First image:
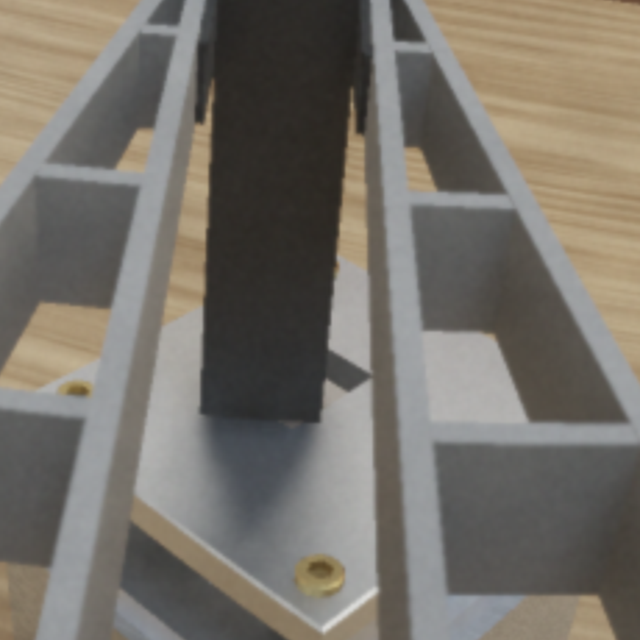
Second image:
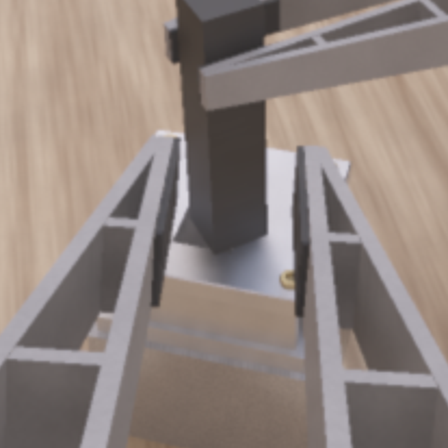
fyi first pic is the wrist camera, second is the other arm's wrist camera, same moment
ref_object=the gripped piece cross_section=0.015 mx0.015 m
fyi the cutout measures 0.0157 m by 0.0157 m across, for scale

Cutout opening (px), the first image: (289, 374)
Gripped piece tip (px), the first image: (262, 381)
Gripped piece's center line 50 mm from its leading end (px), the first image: (285, 38)
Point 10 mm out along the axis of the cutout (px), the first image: (294, 314)
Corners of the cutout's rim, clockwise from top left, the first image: (204, 370), (287, 323), (374, 375), (291, 429)
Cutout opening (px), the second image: (210, 226)
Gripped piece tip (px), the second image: (228, 226)
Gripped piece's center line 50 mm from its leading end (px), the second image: (222, 67)
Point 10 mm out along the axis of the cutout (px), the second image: (208, 196)
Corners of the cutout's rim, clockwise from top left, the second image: (190, 200), (248, 210), (231, 253), (171, 242)
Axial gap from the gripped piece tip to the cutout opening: 1 mm
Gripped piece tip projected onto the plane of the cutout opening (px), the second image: (228, 229)
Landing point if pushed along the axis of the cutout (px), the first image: (262, 389)

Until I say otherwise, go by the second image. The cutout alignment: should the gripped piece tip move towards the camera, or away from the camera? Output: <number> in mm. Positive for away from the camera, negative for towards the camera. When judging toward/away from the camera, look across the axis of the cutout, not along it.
+2

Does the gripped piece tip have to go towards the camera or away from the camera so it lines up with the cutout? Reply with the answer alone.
Away

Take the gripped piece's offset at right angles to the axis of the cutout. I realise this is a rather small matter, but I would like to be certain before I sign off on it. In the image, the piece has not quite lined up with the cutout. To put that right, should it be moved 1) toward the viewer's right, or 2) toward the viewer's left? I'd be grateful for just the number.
2

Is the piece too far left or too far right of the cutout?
right

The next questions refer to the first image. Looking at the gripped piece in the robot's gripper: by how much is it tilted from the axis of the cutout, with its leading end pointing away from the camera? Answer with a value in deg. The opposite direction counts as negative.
0
